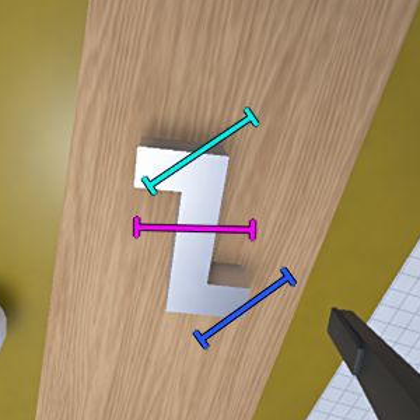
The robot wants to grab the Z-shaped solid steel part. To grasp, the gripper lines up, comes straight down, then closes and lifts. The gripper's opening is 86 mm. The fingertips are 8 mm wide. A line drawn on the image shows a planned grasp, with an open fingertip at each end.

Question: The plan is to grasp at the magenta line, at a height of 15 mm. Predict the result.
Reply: It's held firmly, and lifts cleanly.
